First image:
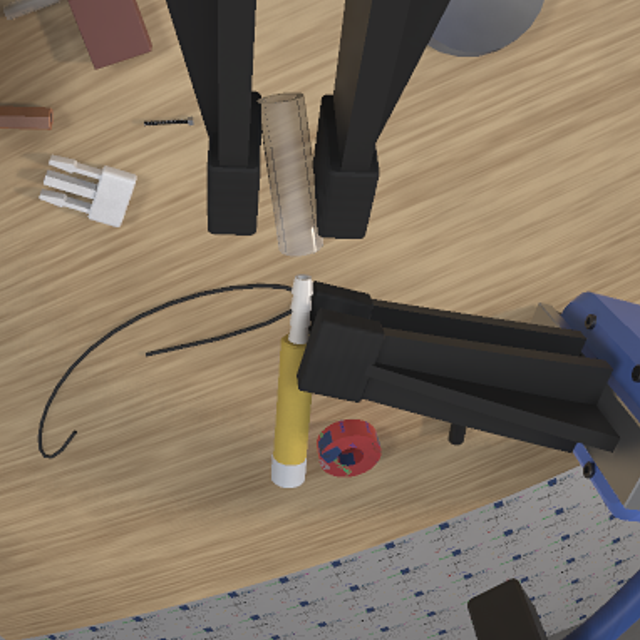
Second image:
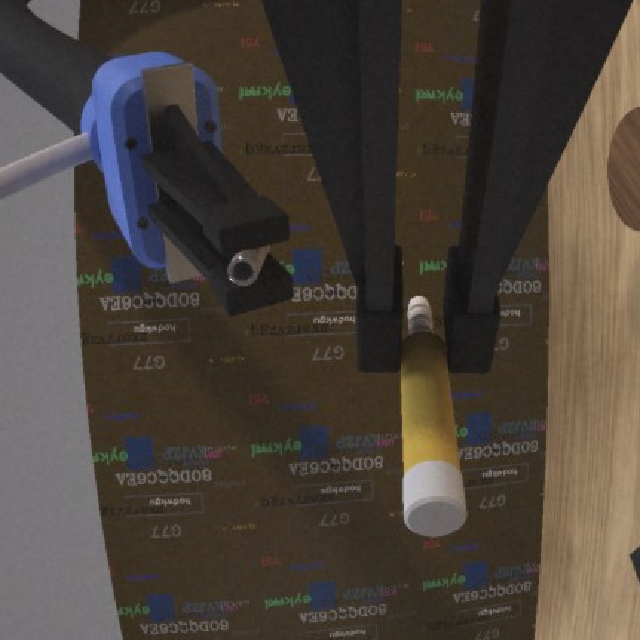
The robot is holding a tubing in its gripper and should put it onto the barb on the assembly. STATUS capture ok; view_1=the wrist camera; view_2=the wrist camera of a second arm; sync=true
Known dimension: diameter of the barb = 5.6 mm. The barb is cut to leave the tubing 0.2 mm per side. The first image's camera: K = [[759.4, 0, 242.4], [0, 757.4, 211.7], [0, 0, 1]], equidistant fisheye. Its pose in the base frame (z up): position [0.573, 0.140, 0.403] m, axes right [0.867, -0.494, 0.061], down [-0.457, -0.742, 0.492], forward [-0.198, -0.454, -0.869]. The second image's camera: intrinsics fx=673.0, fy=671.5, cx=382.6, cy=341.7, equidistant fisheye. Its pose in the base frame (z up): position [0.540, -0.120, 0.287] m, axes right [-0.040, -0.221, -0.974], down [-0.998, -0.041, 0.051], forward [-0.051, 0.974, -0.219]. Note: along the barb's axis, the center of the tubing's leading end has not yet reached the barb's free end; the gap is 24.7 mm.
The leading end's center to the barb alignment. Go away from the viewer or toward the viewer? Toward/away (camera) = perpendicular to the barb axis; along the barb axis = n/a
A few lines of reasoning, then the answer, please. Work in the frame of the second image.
The second image: leading end at (242, 272), barb at (418, 304)
The first image: leading end at (301, 247), barb at (303, 277)
Let g be the gap along the axis, d the offset away from the second image's camera, and s the offset to the right in the second image
s ≈ -45.0 mm
In the second image it looks 12.9 mm out along the axis: 0.52 g - 0.82 d - 0.23 s = 12.9
In the first image it looks 5.5 mm out along the axis: 0.93 g - 0.1 d + 0.36 s = 5.5
Solving: g = 24.7 mm, d = 12.5 mm
Answer: Toward
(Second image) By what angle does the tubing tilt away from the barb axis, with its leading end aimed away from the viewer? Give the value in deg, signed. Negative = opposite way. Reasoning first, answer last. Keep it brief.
Leading end at (242, 272)
20 mm back along its center line: (253, 251)
If it were straight, that would be at (254, 239)
The difference has a component of 11.2 px away from the viewer
At about 2.95 px/mm, that's 11.2 / 2.95 = 3.8 mm
Its back end leans asin(3.8 / 20) = 11° that way, so its leading end points toward the viewer
Answer: -11
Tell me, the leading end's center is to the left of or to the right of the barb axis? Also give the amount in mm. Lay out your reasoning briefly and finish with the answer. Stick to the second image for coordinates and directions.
Leading end at (242, 272), barb at (418, 304)
Gap along the axis ≈ 24.7 mm
Pushed straight on, it lands at (224, 321)
Its miss has a component of 190.6 px to the left
Scale that way ≈ 4.24 px/mm
Offset = 190.6 / 4.24 = 45.0 mm
Answer: 45.0 mm left
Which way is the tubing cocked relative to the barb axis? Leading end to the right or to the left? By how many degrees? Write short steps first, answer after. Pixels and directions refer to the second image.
Leading end at (242, 272)
20 mm back along its center line: (253, 251)
If it were straight, that would be at (254, 239)
The difference has a component of 0.4 px to the left
At about 3.3 px/mm, that's 0.4 / 3.3 = 0.1 mm
Its back end leans asin(0.1 / 20) = 0° that way
Answer: 0 degrees
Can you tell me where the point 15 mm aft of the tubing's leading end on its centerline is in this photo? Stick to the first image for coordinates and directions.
(291, 172)
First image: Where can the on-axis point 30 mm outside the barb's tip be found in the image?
(310, 164)
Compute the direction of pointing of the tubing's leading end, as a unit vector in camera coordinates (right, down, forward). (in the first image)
[0.15, 0.93, 0.33]
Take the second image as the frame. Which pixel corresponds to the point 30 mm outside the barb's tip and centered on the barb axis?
(413, 246)
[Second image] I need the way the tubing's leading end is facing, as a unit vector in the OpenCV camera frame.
[0.04, 0.41, -0.91]
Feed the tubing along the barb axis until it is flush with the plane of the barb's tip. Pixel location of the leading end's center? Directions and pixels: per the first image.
(293, 363)
